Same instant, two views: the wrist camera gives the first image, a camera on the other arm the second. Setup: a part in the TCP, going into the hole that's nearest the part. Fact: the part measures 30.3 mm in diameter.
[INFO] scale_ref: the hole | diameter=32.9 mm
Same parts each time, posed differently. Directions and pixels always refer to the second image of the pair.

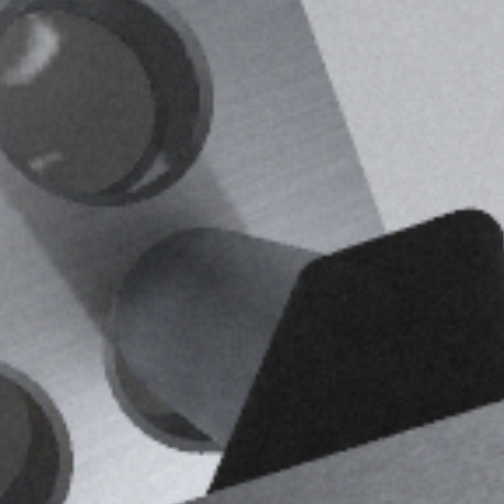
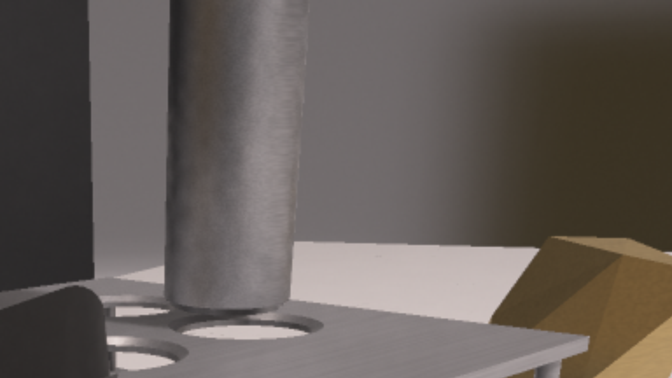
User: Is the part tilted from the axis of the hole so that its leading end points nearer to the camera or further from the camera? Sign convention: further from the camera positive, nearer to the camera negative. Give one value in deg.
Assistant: +3

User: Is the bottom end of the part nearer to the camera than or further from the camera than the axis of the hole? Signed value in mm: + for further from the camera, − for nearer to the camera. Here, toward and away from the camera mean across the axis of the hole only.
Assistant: +4

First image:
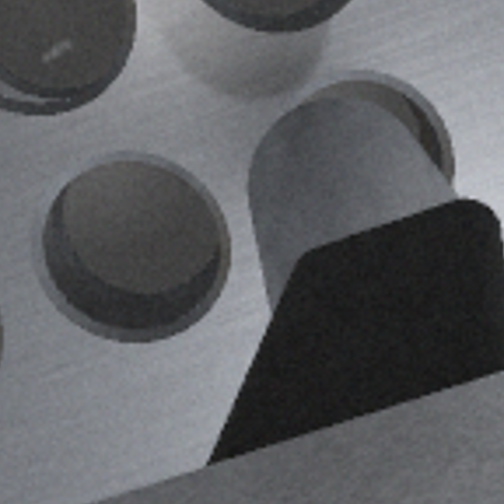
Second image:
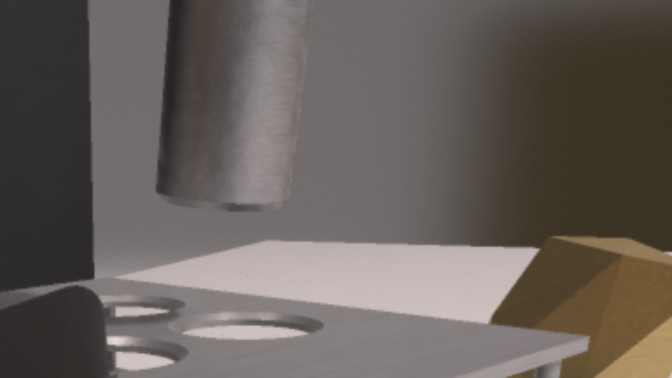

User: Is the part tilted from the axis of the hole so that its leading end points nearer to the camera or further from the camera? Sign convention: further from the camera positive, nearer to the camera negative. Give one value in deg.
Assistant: +4

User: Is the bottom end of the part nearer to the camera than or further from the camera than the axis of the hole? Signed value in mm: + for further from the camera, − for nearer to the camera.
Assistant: -2

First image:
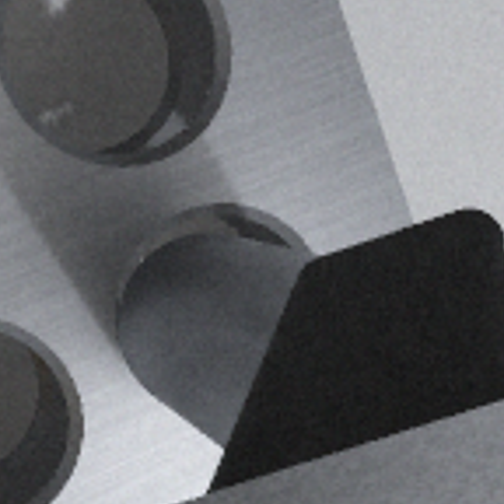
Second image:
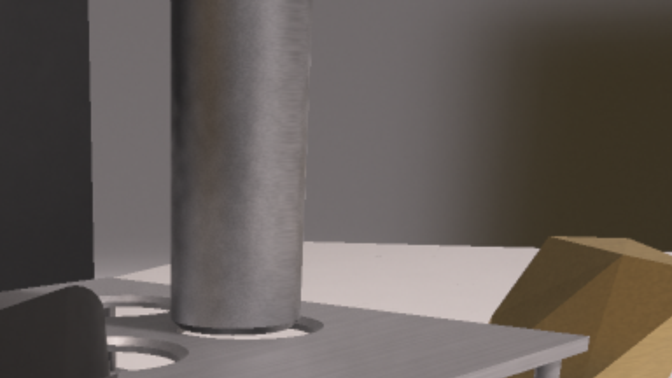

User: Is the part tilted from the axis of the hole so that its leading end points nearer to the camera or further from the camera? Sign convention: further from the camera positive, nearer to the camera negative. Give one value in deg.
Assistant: 0

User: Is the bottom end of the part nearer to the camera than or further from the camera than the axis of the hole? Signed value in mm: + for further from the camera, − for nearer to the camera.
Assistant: -3

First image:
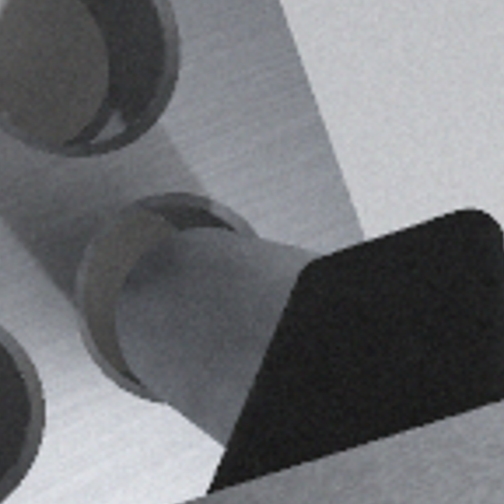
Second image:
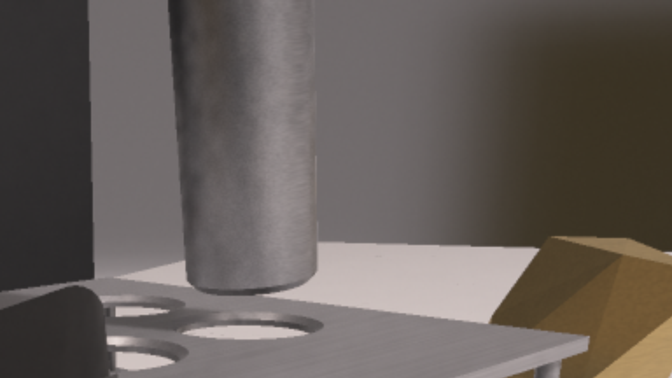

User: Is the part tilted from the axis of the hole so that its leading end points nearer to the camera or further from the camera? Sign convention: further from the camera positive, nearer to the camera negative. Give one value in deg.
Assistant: +5

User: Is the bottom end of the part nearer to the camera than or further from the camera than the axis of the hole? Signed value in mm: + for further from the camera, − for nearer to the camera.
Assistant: -2

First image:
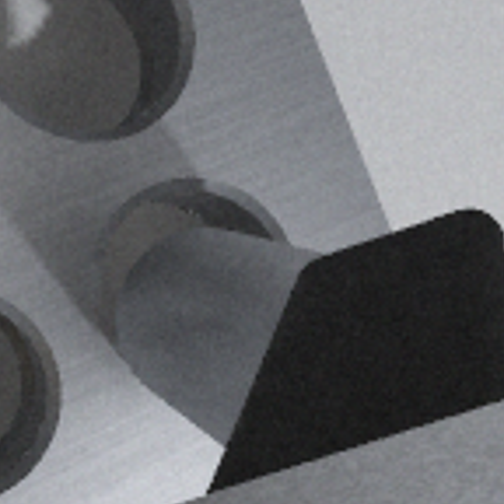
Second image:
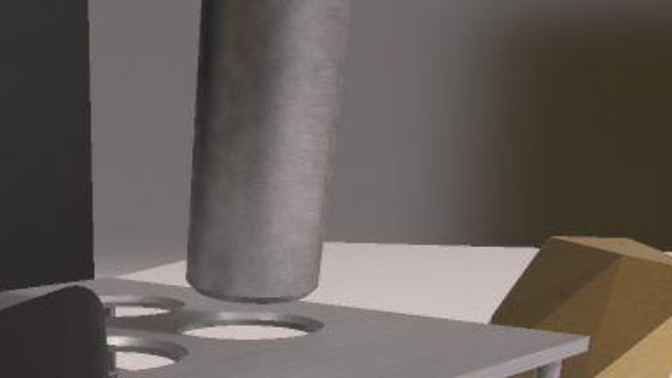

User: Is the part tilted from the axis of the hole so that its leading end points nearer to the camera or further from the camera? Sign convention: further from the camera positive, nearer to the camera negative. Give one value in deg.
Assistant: +6

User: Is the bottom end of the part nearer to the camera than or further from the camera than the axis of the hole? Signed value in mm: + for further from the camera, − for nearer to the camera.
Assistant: -6
